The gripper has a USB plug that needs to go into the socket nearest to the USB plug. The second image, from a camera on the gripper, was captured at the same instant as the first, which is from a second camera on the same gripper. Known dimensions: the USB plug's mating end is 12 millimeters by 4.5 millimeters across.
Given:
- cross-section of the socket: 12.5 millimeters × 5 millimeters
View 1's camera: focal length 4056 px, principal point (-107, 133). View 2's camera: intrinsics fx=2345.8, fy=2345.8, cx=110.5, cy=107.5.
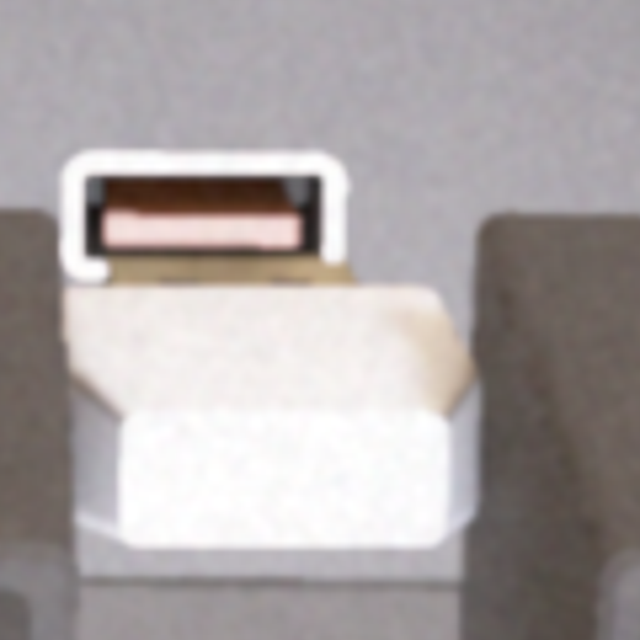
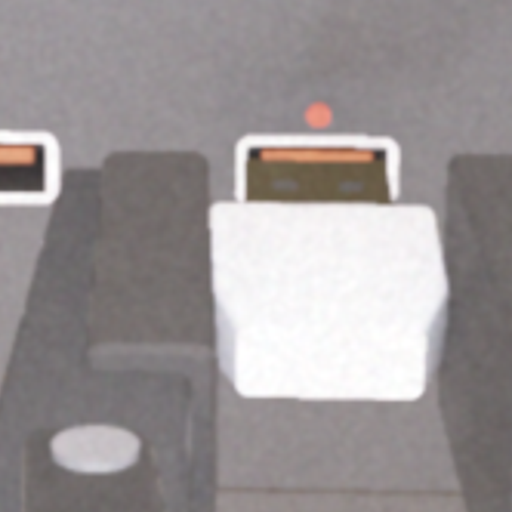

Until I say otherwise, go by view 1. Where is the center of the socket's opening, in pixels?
(203, 217)

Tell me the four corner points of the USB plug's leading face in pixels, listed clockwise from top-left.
(102, 257), (350, 258), (347, 348), (101, 347)

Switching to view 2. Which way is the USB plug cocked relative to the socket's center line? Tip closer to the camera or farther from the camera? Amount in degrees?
3° closer

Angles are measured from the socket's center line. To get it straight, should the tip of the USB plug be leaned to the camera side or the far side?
Lean it 3° to the far side.

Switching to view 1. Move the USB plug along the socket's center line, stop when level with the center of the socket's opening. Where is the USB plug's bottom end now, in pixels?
(215, 256)

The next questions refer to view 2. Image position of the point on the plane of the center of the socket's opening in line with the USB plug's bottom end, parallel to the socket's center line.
(310, 150)

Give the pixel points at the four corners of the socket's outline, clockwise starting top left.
(245, 144), (389, 145), (387, 199), (244, 197)

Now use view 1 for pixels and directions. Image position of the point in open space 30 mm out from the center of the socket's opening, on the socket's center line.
(243, 400)

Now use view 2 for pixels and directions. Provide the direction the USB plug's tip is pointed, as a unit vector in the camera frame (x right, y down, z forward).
[0.05, -0.37, 0.93]

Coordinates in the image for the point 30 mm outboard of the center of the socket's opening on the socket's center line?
(336, 308)

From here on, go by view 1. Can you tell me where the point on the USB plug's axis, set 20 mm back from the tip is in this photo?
(260, 407)

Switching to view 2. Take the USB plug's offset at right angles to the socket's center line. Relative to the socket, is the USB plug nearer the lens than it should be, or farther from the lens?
Nearer

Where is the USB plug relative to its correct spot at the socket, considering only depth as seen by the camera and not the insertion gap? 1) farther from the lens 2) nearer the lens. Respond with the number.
2

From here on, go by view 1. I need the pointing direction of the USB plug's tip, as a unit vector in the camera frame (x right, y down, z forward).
[0.00, -0.19, 0.98]

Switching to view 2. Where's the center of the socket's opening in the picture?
(316, 171)

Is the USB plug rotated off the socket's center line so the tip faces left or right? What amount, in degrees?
1° right

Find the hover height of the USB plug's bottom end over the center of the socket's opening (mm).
8.4

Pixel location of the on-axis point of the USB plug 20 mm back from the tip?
(323, 289)

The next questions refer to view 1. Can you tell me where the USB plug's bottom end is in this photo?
(225, 303)

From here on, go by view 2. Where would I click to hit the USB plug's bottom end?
(314, 183)

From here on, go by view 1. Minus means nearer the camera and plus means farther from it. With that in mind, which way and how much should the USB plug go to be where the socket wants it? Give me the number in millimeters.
-2.1 mm

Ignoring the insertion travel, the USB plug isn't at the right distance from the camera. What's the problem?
It's too far from the camera.
